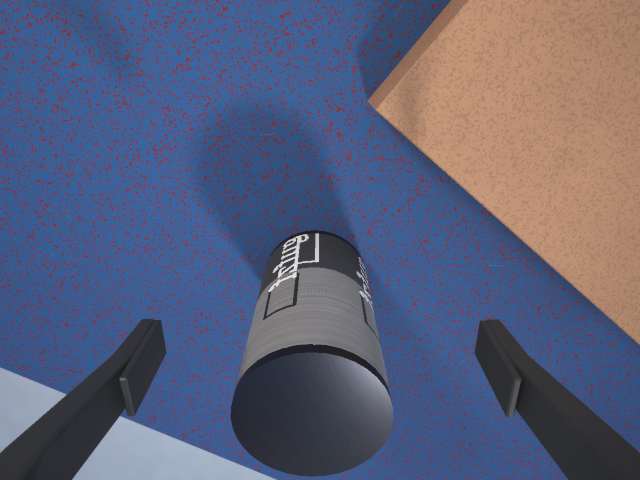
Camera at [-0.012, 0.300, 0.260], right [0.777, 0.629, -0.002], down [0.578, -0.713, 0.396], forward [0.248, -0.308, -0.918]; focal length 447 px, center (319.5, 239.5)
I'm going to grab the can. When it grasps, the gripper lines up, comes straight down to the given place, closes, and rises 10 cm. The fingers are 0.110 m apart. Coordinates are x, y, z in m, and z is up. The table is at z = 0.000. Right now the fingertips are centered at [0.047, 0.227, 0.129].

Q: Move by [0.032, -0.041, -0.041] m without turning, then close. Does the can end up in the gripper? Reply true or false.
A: true
